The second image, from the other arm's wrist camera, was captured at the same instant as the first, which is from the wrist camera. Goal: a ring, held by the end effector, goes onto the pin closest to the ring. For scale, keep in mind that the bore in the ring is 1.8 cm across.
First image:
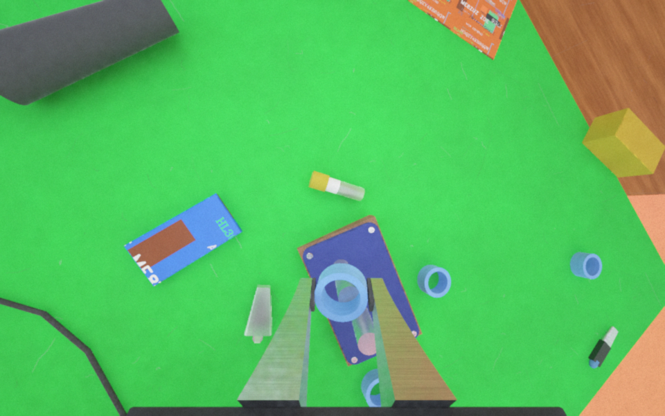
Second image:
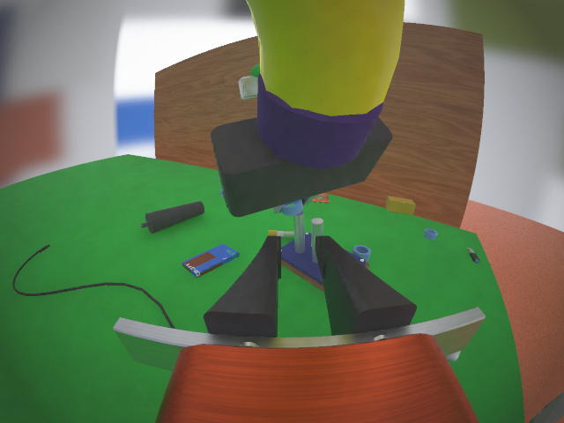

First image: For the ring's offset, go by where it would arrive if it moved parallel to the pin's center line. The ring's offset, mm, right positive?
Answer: -2 mm
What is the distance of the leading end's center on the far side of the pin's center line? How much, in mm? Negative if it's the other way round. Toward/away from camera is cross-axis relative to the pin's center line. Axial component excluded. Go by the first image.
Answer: -8
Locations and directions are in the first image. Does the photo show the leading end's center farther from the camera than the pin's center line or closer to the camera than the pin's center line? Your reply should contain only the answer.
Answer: closer
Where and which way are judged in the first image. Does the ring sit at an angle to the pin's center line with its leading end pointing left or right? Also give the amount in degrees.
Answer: right, 11°
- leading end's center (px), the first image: [342, 285]
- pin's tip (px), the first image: [349, 297]
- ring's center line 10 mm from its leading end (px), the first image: [340, 296]
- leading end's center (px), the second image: [292, 208]
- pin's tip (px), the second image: [298, 212]
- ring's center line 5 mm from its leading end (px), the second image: [291, 205]
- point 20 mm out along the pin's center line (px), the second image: [297, 195]
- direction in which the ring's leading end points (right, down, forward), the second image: [0.18, 0.76, 0.62]
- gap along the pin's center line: 3 mm
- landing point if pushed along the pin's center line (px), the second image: [292, 210]
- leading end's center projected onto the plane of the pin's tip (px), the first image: [341, 284]
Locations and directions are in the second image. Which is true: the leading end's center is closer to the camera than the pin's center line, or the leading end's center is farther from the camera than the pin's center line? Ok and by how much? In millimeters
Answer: farther, 5 mm
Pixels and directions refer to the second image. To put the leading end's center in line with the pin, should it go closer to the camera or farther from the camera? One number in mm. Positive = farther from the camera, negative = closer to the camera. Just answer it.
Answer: -5
